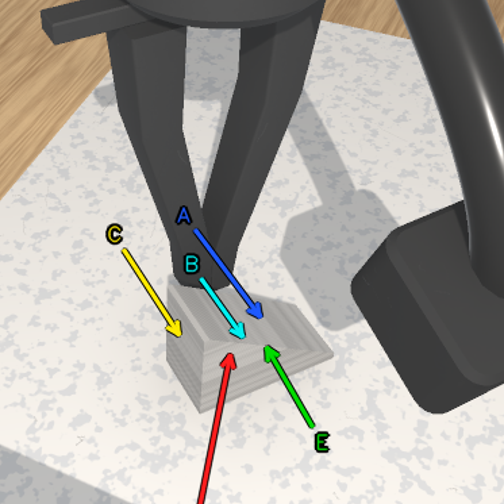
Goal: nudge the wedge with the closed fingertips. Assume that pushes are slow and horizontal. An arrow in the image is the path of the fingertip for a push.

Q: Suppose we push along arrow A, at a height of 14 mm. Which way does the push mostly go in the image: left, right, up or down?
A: down

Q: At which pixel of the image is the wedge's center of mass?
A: [233, 343]

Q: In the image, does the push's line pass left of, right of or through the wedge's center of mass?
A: Right of it

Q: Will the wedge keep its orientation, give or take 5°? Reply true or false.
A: false
